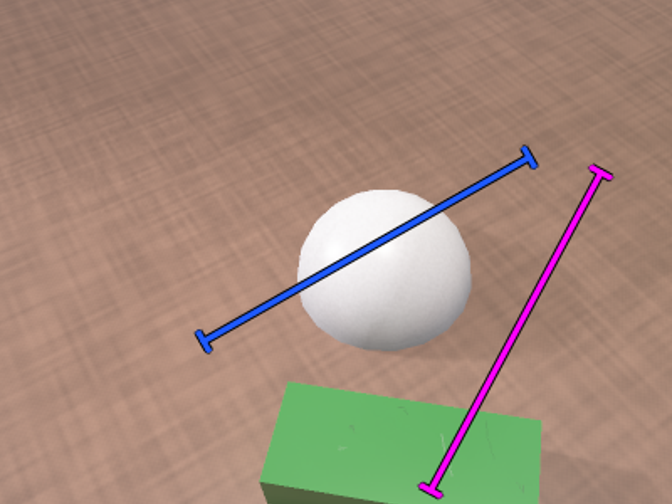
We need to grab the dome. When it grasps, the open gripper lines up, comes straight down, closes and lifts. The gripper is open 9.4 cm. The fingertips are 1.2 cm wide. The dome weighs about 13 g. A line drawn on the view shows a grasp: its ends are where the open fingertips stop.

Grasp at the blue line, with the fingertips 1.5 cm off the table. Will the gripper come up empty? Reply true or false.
true
